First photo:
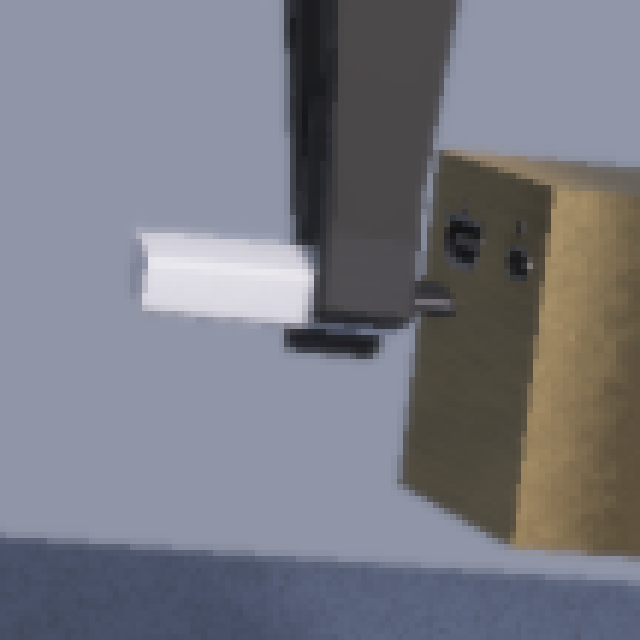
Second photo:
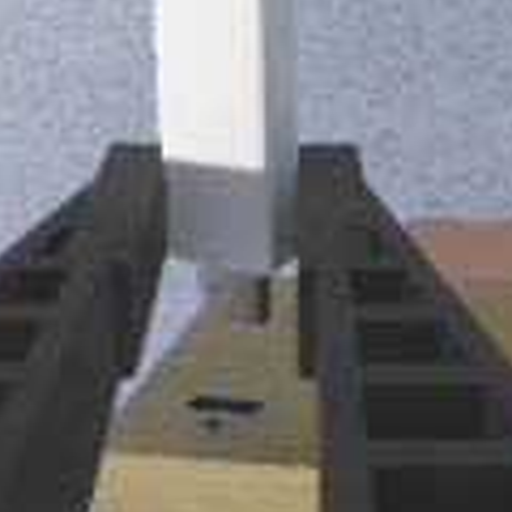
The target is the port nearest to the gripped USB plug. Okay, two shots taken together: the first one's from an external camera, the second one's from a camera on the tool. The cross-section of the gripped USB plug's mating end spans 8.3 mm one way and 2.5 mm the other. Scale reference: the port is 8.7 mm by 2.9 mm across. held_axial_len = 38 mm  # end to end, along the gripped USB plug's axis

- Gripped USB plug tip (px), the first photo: (450, 300)
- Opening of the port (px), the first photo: (517, 263)
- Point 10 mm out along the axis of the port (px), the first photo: (438, 256)
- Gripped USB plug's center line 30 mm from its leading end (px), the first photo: (204, 277)
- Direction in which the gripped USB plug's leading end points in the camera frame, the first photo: [0.96, 0.11, 0.24]
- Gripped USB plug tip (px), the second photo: (235, 315)
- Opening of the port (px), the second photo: (224, 405)
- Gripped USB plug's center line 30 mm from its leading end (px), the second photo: (226, 43)
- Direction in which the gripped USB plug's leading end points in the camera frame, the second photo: [0.01, 0.96, 0.29]
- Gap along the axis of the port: 7.8 mm
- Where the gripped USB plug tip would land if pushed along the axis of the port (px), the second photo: (243, 381)
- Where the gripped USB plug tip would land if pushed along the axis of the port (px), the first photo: (511, 306)
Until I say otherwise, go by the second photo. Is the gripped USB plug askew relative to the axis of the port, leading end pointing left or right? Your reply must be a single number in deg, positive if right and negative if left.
-5
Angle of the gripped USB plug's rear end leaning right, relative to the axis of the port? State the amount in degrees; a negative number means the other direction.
5
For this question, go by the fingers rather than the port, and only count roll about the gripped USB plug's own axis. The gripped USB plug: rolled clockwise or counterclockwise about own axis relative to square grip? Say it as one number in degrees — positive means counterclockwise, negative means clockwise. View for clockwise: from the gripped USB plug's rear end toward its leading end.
-26
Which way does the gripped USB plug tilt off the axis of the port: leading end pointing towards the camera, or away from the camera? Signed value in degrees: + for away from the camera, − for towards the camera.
2
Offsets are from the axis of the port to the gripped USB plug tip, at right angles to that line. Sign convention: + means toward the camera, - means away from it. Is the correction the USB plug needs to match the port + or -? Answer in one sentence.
The correction is +.
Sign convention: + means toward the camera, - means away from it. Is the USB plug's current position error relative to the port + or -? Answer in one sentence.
The error is -.
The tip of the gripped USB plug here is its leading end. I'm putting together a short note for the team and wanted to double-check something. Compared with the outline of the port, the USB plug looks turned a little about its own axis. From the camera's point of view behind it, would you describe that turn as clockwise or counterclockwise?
Clockwise
